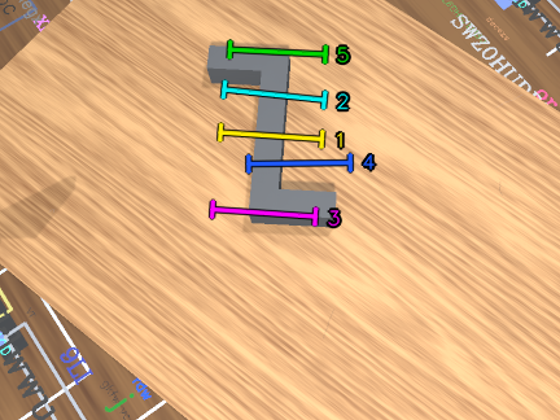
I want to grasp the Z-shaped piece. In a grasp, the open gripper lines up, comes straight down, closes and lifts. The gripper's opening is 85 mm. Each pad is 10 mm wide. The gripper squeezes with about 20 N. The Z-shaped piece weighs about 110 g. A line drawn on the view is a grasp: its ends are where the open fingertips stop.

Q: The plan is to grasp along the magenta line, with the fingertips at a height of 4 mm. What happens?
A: A finger hits the Z-shaped piece on the way in.
